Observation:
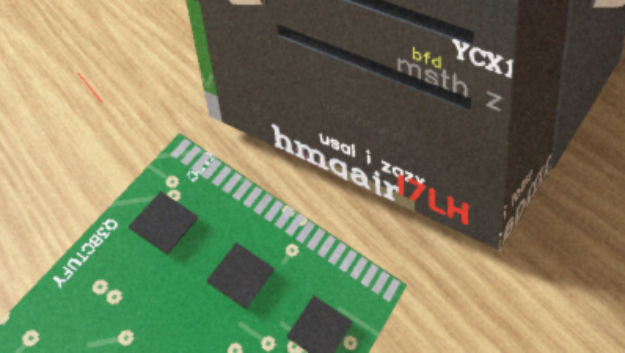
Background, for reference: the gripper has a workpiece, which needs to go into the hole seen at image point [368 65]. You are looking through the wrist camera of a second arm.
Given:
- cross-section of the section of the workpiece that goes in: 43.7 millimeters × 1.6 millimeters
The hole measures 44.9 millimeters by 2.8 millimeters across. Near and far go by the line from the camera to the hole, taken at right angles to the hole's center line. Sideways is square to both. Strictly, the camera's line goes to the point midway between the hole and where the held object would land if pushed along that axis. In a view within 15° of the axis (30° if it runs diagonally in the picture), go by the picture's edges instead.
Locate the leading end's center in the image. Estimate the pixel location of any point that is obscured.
(290, 209)
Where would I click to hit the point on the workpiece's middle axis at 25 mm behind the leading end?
(187, 346)
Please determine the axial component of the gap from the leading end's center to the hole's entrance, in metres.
0.0356 m
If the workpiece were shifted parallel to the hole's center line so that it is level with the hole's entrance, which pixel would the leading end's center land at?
(407, 80)
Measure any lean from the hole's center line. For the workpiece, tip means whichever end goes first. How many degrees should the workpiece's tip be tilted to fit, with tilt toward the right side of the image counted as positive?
5°
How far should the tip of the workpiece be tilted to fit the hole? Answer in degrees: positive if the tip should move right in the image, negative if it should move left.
+5°
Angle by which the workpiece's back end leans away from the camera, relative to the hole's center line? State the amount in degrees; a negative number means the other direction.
2
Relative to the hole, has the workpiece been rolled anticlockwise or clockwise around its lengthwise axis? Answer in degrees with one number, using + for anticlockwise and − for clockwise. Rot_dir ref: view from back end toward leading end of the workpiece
-21
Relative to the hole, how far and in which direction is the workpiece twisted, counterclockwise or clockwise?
It's twisted 21° clockwise.
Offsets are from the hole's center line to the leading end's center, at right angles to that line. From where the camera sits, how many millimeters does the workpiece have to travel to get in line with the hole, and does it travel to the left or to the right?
7.5 mm, to the left
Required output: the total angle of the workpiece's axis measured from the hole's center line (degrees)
6 deg
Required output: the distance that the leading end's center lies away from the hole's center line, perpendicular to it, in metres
0.0090 m
